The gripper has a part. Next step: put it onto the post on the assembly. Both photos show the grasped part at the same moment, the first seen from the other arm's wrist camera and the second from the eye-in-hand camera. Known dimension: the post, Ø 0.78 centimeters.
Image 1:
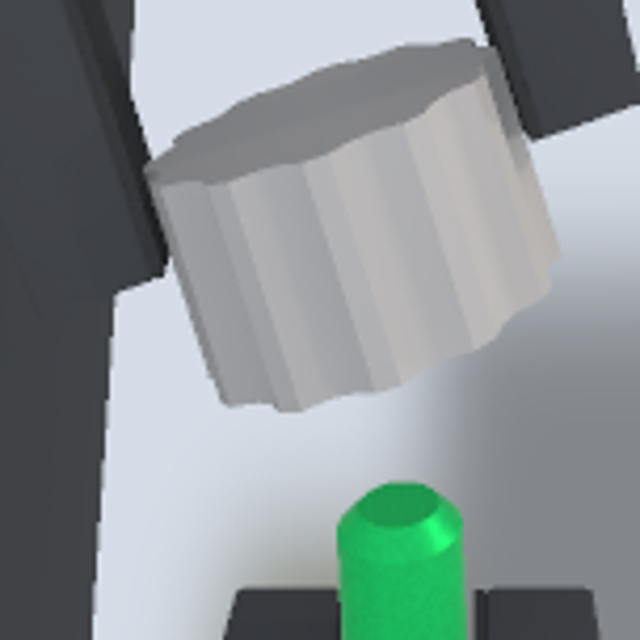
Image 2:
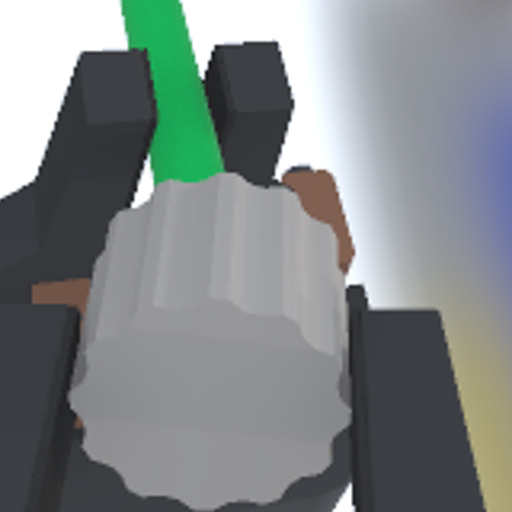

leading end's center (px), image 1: x=387, y=311
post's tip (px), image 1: x=398, y=504
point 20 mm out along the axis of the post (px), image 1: x=384, y=189
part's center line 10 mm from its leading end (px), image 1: x=340, y=165
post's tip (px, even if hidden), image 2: x=199, y=226
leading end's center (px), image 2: x=220, y=273
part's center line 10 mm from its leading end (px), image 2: x=213, y=366
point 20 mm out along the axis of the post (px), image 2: x=240, y=408
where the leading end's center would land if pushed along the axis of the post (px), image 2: x=201, y=190
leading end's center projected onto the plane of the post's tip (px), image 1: x=394, y=460

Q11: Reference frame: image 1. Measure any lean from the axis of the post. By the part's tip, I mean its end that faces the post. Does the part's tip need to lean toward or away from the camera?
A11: It needs to lean away from the camera.

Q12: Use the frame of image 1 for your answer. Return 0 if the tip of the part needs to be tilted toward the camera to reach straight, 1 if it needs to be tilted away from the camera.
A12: 1

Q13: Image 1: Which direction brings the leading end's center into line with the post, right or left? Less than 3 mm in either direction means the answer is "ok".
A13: ok

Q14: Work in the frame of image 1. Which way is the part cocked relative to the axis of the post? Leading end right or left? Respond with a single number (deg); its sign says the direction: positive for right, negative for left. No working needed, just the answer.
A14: 15

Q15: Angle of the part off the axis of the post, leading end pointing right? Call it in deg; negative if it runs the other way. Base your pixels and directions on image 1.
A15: 15

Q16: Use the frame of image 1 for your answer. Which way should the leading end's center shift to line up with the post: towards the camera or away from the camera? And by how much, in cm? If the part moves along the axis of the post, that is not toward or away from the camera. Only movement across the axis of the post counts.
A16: 0.50 cm towards

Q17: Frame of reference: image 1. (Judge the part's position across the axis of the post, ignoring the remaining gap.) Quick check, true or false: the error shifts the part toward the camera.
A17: False

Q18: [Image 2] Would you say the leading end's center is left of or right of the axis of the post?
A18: right

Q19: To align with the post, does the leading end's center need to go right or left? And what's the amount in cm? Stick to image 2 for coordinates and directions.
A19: 0.09 cm left

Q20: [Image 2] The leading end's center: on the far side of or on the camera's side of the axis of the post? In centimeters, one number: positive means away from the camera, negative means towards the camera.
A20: -0.49
